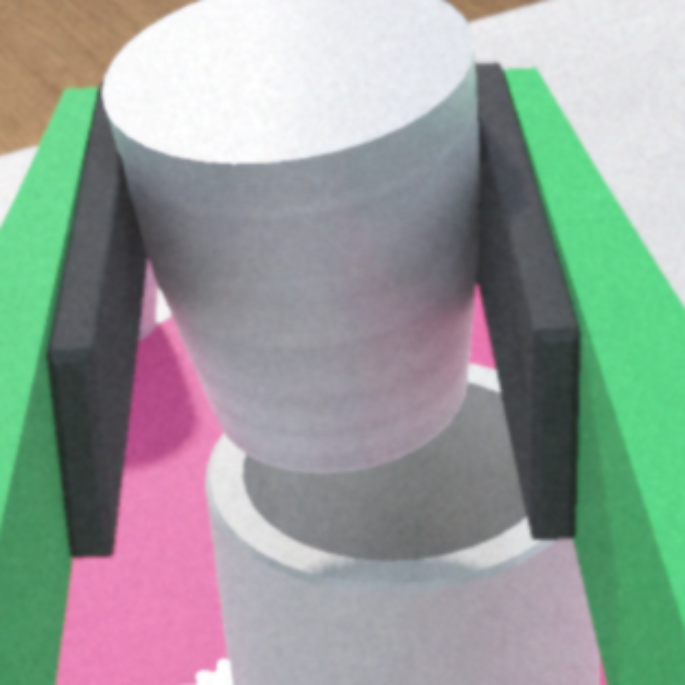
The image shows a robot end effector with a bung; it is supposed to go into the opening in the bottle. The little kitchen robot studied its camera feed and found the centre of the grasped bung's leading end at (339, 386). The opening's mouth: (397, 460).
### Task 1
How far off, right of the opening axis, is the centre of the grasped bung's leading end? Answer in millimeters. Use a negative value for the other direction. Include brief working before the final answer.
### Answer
Lower end at (339, 386), opening at (397, 460)
Gap along the axis ≈ 8.7 mm
Pushed straight in, it lands at (349, 491)
Its miss has a component of 50.9 px left
Scale that way ≈ 14.17 px/mm
Offset = 50.9 / 14.17 = 3.6 mm
Answer: -3.6

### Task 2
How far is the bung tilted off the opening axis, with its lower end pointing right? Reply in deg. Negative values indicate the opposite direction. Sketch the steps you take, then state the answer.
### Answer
Lower end at (339, 386)
20 mm back along its center line: (299, 136)
If it were straight, that would be at (316, 121)
The difference has a component of 17.9 px left
At about 15.87 px/mm, that's 17.9 / 15.87 = 1.1 mm
Its top leans asin(1.1 / 20) = 3° that way, so its lower end points right
Answer: 3

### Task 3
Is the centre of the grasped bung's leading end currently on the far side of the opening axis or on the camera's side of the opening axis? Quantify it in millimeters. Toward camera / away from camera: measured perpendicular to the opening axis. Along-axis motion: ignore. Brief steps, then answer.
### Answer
Lower end at (339, 386), opening at (397, 460)
Gap along the axis ≈ 8.7 mm
Pushed straight in, it lands at (349, 491)
Its miss has a component of 27.9 px towards the camera
Scale that way ≈ 8.49 px/mm
Offset = 27.9 / 8.49 = 3.3 mm
Answer: Camera's side, 3.3 mm

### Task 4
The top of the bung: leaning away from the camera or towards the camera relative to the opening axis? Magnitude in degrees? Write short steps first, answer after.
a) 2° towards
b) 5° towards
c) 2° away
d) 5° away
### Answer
Lower end at (339, 386)
20 mm back along its center line: (299, 136)
If it were straight, that would be at (316, 121)
The difference has a component of 12.5 px towards the camera
At about 6.76 px/mm, that's 12.5 / 6.76 = 1.8 mm
Its top leans asin(1.8 / 20) = 5° that way, so its lower end points away from the camera
Answer: b

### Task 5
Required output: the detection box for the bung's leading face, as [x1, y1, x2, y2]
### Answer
[214, 309, 467, 473]

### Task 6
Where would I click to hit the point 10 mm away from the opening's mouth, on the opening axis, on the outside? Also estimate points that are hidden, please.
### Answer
(388, 340)

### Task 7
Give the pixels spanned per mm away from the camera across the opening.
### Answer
8.3

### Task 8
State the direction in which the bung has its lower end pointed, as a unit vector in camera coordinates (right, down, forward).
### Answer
[0.15, 0.86, 0.49]

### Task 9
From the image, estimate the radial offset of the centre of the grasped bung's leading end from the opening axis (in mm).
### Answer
4.9 mm
